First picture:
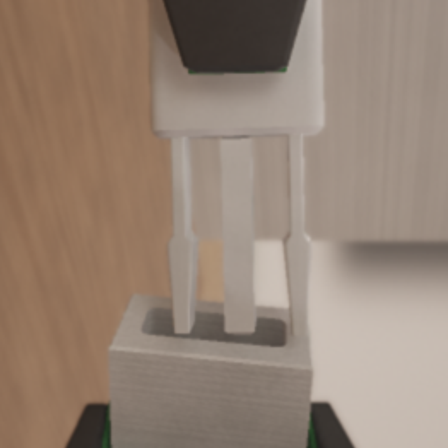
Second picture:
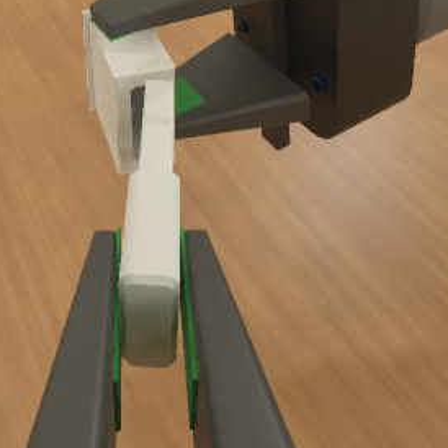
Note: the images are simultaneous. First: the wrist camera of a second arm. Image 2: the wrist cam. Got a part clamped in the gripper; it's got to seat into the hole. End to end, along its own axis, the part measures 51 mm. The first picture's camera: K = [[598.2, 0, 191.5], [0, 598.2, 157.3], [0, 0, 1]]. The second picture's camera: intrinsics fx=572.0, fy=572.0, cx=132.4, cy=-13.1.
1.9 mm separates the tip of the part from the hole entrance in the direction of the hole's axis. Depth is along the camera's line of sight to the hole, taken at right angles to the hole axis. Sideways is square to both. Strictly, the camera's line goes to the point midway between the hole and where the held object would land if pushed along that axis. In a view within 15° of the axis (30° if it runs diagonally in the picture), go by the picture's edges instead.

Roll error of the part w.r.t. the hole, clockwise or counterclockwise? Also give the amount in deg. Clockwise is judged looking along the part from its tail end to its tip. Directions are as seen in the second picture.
Clockwise, 1°

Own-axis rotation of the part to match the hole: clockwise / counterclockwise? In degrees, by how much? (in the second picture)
Counterclockwise, 1°

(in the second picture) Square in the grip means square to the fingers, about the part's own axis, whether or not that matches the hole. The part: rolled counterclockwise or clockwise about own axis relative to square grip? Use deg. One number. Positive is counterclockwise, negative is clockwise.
0

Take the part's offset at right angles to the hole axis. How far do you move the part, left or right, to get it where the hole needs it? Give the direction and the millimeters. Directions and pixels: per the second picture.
4 mm left

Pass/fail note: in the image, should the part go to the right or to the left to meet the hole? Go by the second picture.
To the left

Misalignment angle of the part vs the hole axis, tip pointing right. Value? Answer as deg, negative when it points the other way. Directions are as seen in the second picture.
20

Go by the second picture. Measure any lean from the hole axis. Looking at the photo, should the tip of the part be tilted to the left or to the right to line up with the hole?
To the left.

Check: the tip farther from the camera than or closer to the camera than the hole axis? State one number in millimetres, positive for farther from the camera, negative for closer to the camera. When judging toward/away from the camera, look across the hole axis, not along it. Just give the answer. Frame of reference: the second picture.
-3
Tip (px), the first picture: (241, 328)
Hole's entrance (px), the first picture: (214, 326)
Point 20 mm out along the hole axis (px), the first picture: (218, 207)
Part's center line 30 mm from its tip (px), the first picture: (236, 126)
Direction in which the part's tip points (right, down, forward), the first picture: [0.02, 1.00, -0.01]
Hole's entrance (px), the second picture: (146, 123)
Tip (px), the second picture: (159, 111)
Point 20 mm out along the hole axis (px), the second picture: (172, 181)
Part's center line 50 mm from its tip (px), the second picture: (148, 324)
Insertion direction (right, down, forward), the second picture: [-0.26, -0.40, 0.88]
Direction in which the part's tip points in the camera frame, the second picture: [0.07, -0.50, 0.86]
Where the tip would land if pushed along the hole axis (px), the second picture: (156, 107)
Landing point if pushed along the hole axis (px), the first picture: (240, 339)

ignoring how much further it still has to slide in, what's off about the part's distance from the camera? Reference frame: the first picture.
it's too close
